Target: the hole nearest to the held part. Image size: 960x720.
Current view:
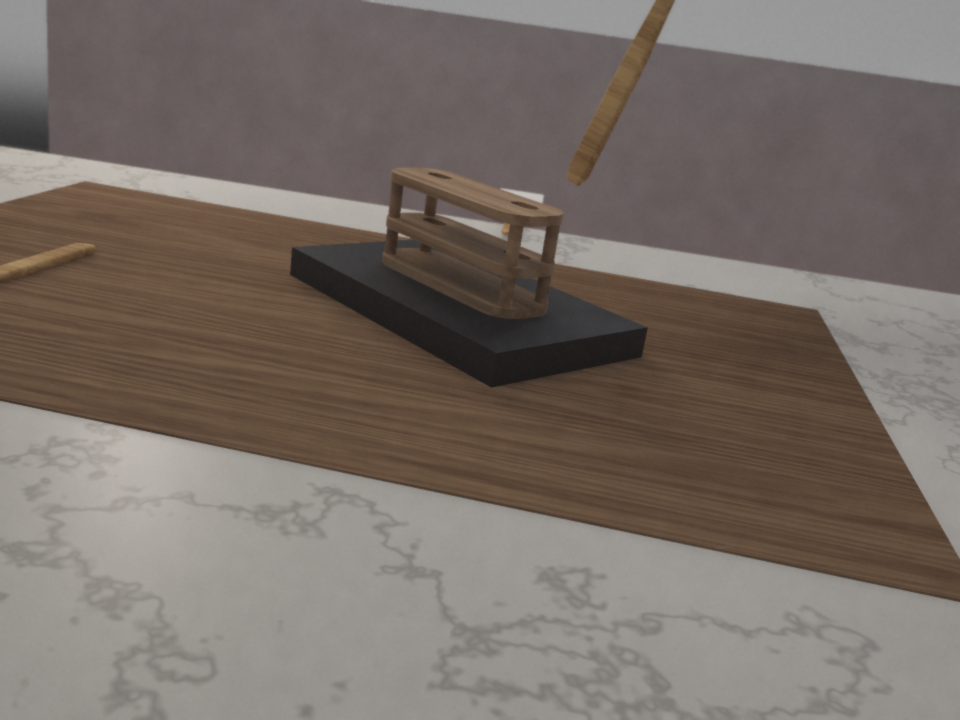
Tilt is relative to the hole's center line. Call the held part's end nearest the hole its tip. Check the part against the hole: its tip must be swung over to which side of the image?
Right
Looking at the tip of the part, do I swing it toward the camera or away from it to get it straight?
Away
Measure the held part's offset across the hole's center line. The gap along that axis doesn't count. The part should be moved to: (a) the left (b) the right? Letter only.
a
